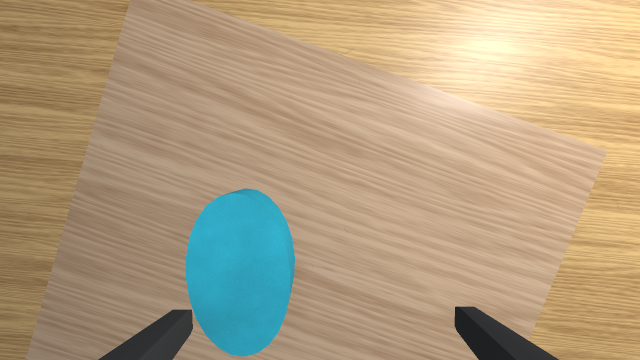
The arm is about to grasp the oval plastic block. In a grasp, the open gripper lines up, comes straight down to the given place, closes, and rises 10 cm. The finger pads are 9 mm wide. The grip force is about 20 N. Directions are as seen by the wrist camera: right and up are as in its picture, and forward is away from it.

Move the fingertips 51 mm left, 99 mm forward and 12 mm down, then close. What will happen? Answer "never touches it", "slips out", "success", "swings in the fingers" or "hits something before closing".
success
